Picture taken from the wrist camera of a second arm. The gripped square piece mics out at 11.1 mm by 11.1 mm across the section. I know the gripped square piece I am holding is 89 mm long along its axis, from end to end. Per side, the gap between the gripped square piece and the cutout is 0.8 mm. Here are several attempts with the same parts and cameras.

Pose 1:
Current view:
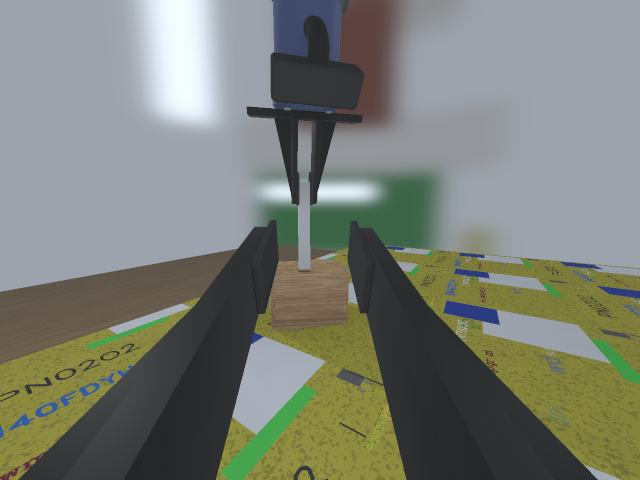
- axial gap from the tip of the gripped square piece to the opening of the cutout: 2.6 mm

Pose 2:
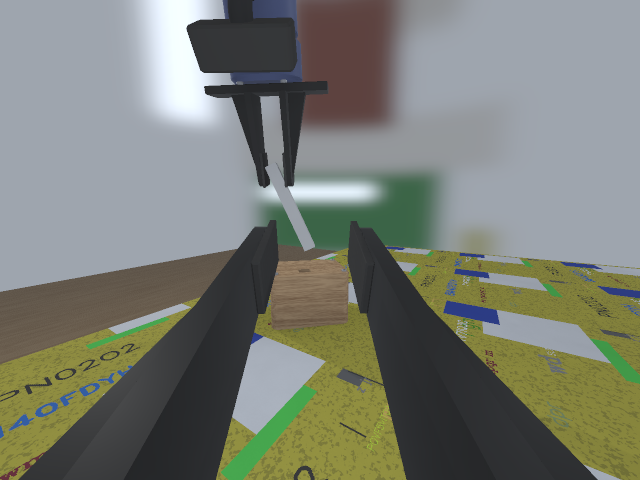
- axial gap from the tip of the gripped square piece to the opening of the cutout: 25.4 mm

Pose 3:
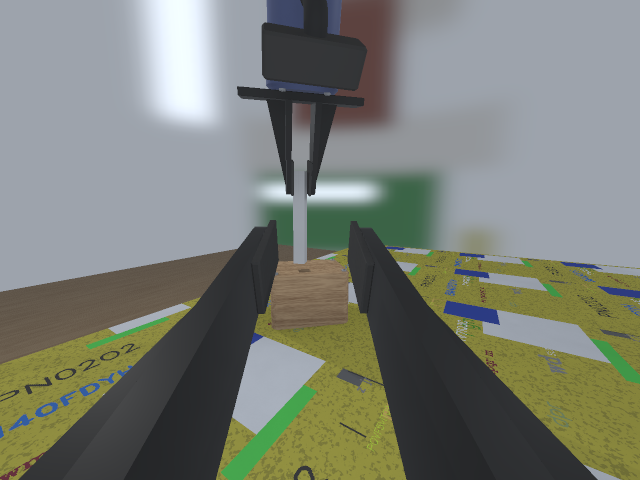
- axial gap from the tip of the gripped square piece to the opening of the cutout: 11.5 mm

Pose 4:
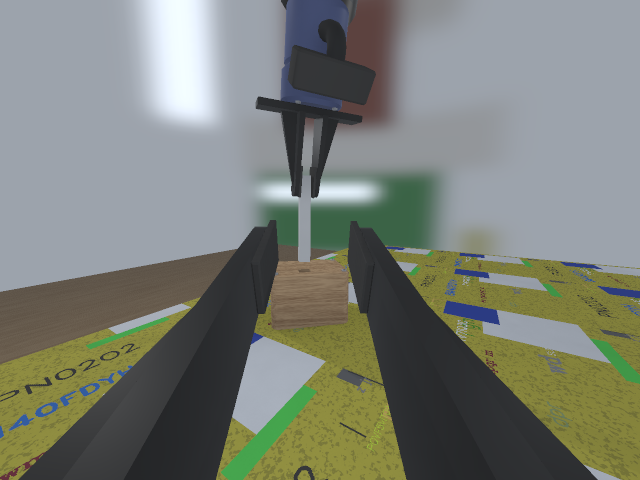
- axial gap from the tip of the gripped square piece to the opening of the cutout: 9.9 mm

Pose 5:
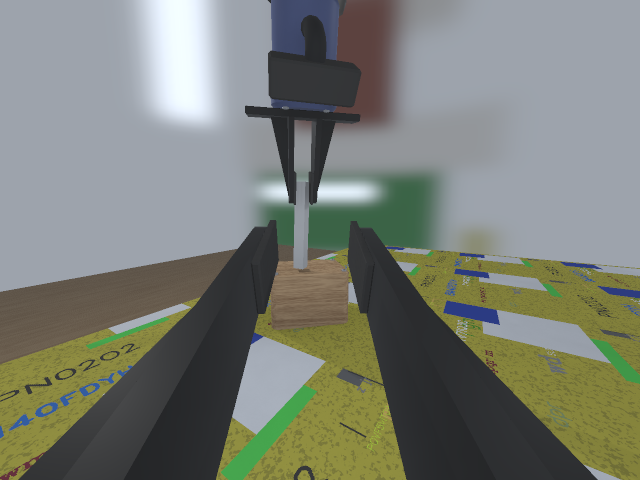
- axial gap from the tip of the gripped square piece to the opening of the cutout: 3.2 mm

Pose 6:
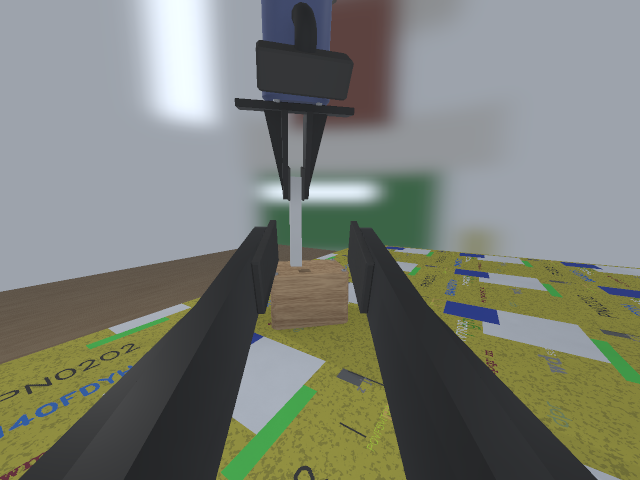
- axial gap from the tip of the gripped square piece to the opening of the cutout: 7.1 mm

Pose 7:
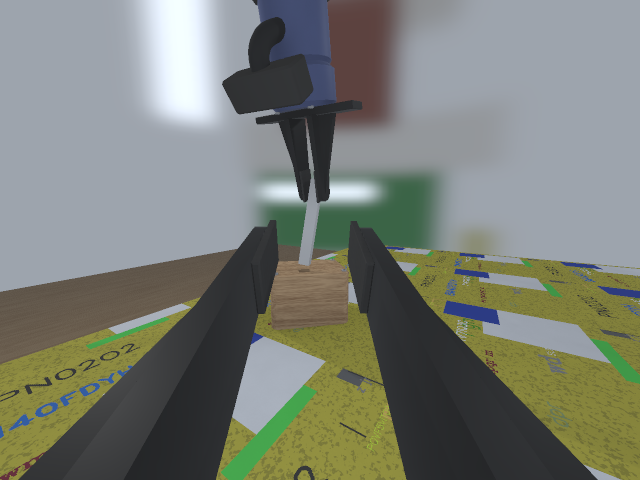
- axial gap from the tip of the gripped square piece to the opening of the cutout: 6.8 mm

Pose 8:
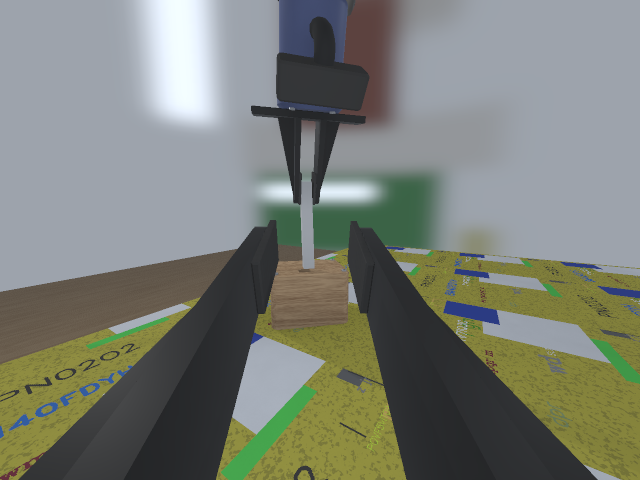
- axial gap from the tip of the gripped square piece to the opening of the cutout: 3.2 mm
